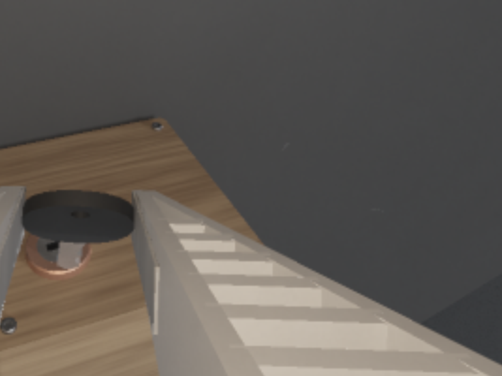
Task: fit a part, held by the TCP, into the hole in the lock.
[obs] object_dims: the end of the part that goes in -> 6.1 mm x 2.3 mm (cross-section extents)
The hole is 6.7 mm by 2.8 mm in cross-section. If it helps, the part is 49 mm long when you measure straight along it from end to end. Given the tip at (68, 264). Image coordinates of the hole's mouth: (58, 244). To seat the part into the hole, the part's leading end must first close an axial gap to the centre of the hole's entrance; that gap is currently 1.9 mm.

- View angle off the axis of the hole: 41 degrees

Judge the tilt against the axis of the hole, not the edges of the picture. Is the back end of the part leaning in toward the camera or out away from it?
toward

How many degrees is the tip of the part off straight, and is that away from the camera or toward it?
25°, away from the camera
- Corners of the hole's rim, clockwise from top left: (45, 244), (67, 238), (70, 245), (47, 251)
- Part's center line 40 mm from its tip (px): (79, 213)

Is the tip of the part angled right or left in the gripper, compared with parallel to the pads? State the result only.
Left
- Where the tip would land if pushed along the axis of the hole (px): (68, 269)

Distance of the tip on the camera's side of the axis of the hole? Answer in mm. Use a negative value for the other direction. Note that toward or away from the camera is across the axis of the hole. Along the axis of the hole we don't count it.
8.3

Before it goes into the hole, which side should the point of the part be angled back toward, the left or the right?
It should be angled back toward the right.

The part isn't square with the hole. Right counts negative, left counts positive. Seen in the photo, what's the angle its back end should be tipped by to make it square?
3°

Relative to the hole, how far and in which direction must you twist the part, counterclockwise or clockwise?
Twist it 20° counterclockwise.
